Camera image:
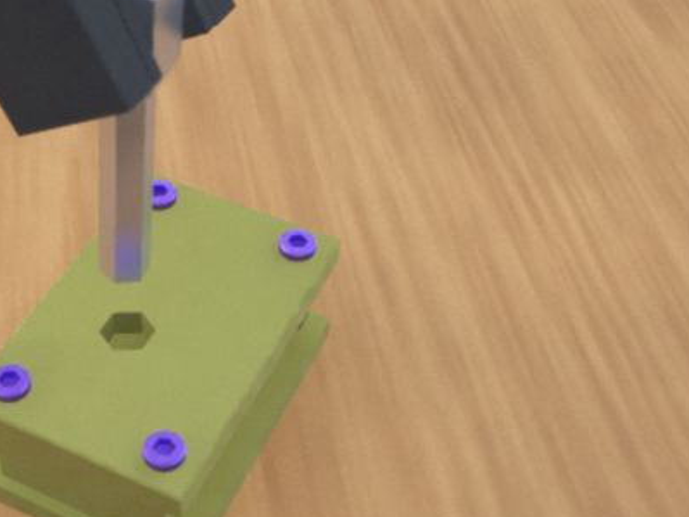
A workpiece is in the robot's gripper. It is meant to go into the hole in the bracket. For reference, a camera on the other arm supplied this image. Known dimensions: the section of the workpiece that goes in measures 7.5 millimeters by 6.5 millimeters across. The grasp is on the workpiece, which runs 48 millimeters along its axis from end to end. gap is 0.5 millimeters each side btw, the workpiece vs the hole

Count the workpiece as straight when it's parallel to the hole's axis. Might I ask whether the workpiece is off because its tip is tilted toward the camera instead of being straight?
Yes

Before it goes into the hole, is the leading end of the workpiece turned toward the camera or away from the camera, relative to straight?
toward

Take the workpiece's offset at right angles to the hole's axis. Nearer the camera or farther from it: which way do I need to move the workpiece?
Nearer the camera.

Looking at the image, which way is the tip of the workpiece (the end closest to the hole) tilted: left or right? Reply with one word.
left

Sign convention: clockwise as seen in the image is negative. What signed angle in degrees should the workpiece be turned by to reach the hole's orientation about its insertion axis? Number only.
-7.9
